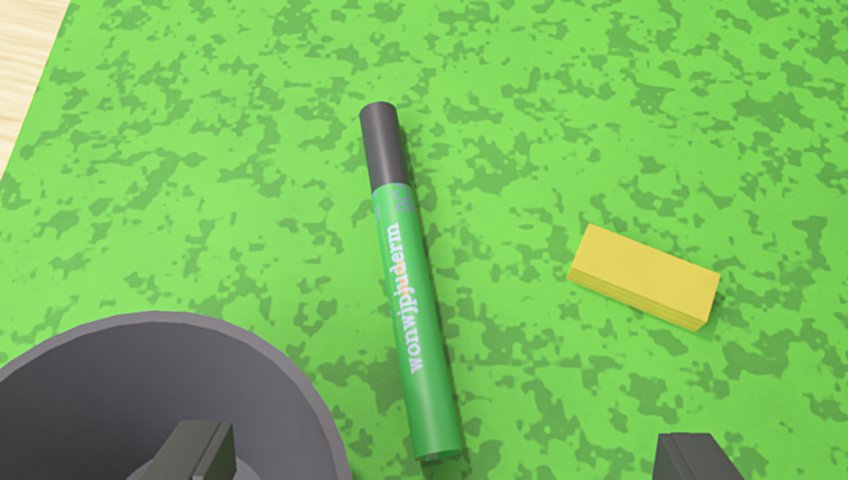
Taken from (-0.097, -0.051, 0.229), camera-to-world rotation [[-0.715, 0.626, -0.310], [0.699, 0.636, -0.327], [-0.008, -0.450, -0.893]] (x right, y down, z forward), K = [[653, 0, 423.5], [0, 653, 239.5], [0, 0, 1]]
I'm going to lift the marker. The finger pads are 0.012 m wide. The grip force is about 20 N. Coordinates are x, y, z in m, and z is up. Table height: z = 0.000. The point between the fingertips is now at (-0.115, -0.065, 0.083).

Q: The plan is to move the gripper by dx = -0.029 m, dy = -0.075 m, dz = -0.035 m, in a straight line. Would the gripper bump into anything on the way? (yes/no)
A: no

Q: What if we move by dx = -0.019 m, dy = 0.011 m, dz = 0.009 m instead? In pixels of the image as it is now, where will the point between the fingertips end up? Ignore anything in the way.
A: (546, 419)

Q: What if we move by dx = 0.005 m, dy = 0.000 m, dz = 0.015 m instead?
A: (427, 456)
